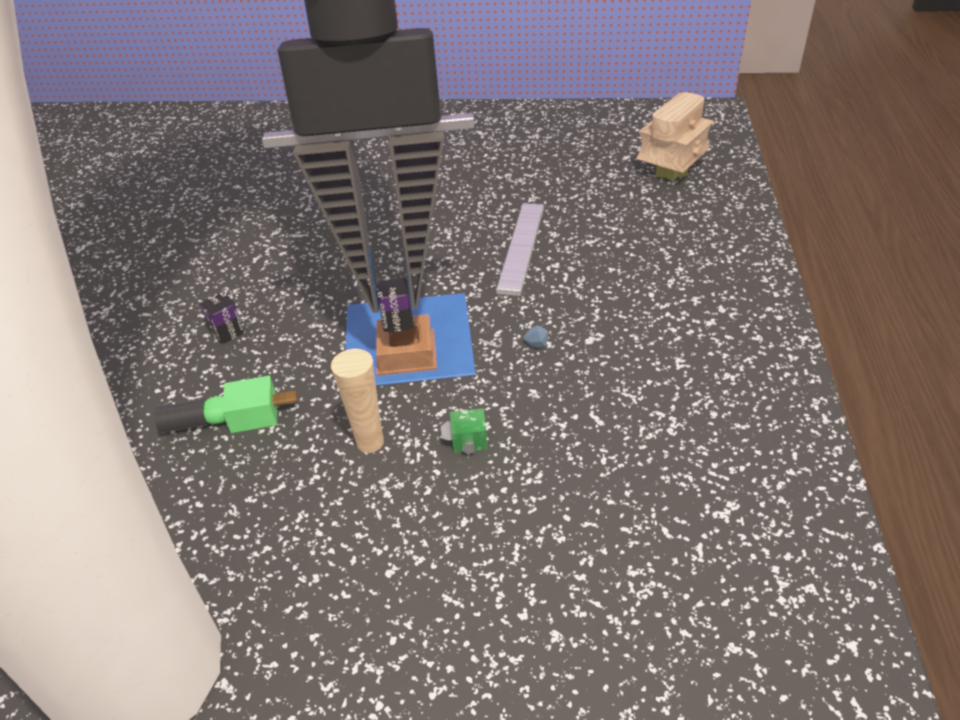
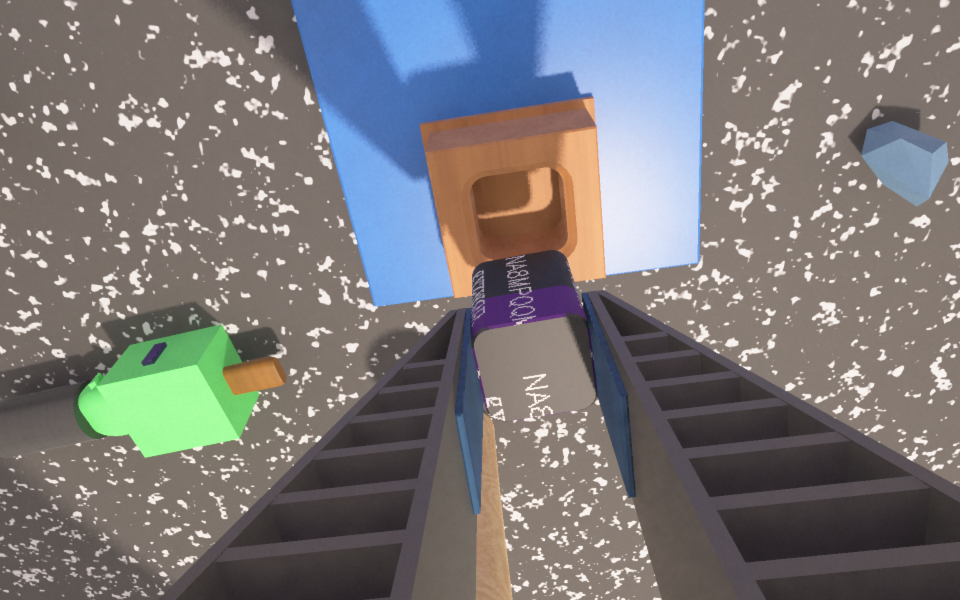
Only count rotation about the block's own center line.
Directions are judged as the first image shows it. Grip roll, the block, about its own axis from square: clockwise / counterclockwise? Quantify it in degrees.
2 degrees counterclockwise
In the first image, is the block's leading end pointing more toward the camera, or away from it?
away
